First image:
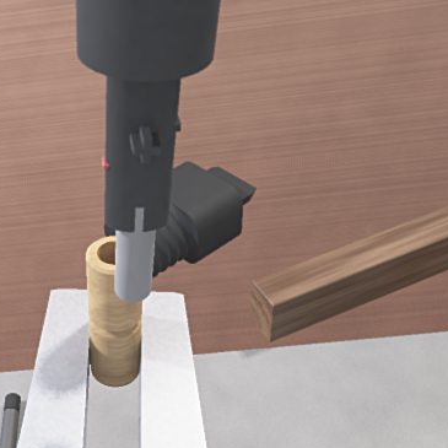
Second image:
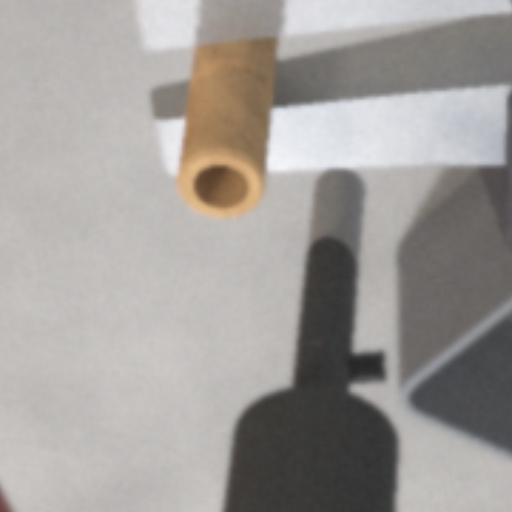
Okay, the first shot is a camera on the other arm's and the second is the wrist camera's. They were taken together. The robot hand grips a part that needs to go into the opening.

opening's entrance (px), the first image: (115, 252)
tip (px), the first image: (132, 290)
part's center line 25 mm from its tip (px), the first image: (143, 78)
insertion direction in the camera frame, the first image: [0.02, 0.72, 0.69]
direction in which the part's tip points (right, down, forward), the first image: [0.00, 0.74, 0.67]
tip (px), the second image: (339, 187)
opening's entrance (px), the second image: (220, 187)
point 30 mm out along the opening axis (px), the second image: (189, 464)
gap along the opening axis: 3.2 mm
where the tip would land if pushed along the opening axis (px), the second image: (341, 161)
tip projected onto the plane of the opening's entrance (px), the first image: (132, 310)
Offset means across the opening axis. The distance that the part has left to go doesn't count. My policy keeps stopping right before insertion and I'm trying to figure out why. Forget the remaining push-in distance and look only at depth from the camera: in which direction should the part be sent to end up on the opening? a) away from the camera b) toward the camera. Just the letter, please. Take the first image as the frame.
a
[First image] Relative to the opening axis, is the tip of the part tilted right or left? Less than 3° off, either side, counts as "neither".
neither
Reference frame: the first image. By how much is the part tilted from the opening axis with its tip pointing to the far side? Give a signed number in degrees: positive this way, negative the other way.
-1.6
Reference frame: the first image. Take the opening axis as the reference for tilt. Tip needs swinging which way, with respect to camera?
Away from the camera.
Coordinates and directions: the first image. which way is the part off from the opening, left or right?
right
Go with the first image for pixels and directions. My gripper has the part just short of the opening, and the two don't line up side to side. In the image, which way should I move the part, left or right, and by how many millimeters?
Left, 2.1 mm
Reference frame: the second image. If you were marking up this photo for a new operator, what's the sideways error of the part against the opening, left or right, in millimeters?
Right, 9.7 mm
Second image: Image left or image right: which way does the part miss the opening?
Image right
